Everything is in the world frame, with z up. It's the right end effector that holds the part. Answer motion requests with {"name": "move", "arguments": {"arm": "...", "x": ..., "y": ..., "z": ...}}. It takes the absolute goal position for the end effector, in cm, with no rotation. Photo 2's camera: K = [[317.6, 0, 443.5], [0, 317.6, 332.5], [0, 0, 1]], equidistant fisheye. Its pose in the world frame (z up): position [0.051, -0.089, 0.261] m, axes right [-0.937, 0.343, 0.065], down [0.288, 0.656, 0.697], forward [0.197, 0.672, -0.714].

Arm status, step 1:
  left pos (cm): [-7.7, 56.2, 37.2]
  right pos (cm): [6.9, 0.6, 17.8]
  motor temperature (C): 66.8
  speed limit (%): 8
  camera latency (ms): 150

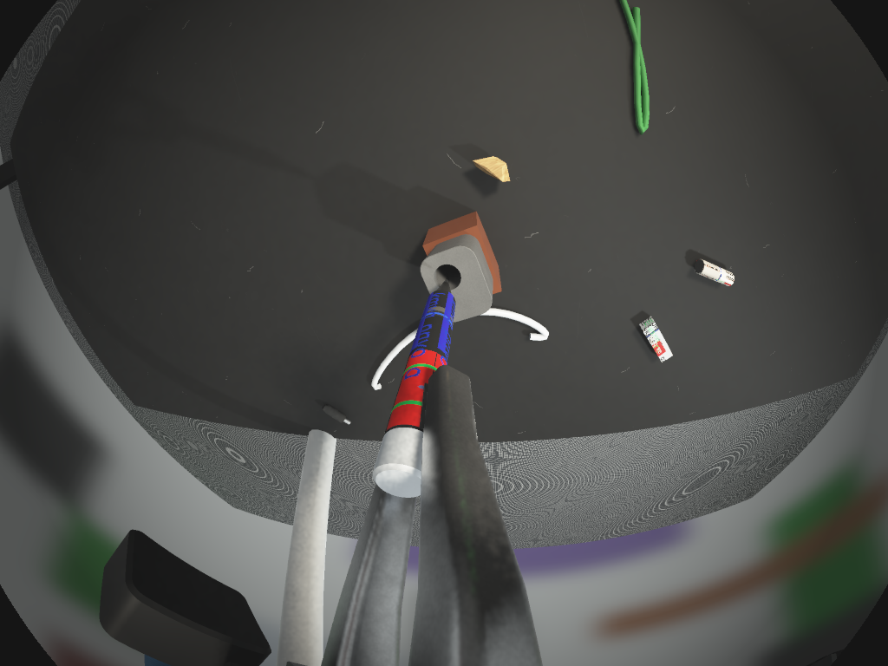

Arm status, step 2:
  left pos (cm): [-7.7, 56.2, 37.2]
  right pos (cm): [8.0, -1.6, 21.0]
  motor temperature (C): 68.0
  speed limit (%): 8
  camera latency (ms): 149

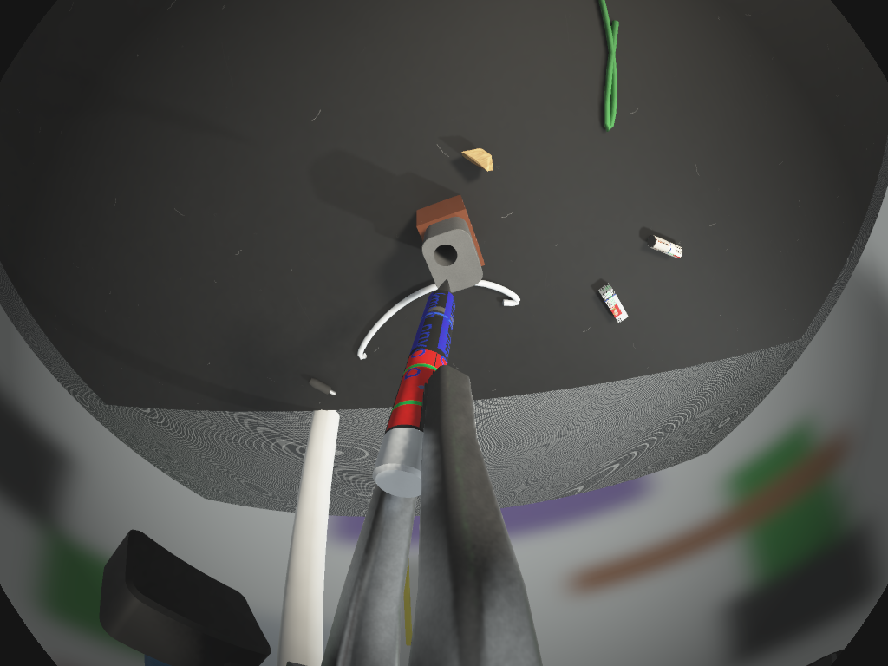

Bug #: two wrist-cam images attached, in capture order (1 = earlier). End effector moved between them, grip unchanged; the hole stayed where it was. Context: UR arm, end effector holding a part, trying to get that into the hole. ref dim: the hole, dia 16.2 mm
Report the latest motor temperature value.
68.0 C

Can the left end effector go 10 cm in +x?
{"name": "move", "arguments": {"arm": "left", "x": 2.3, "y": 56.2, "z": 37.2}}
